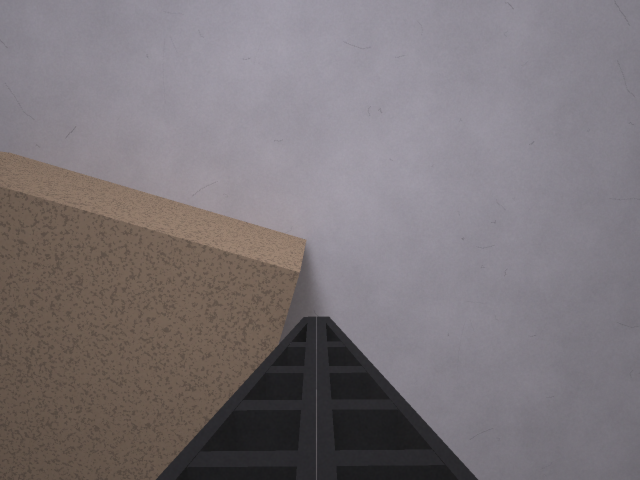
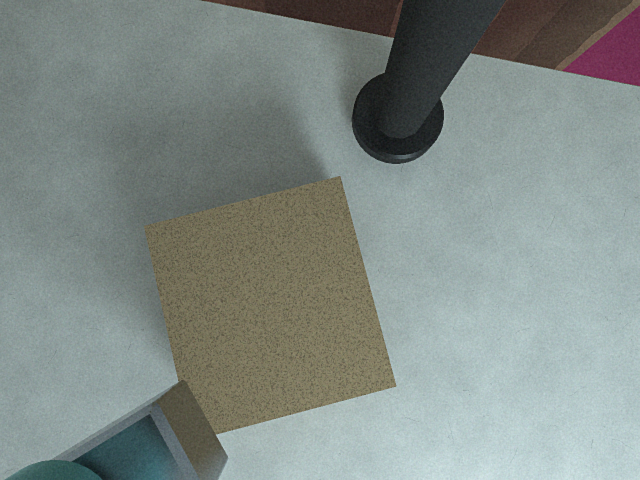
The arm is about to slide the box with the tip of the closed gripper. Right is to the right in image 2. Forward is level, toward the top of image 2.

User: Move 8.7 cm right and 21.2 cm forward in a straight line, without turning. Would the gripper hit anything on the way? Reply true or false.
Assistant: true
